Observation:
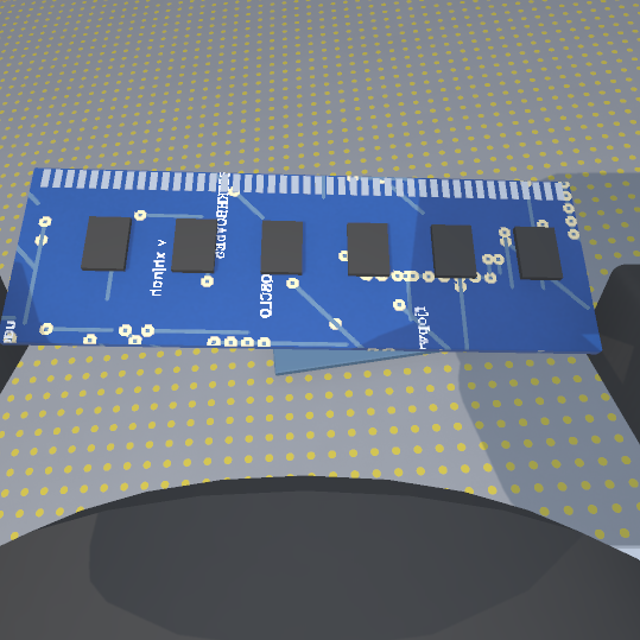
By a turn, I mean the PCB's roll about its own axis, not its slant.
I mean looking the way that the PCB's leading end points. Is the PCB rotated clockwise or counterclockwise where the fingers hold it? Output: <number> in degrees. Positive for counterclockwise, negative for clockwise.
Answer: -2.1
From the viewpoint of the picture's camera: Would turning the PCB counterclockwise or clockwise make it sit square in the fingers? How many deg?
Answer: counterclockwise, 2.1°
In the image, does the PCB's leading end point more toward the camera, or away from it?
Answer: away
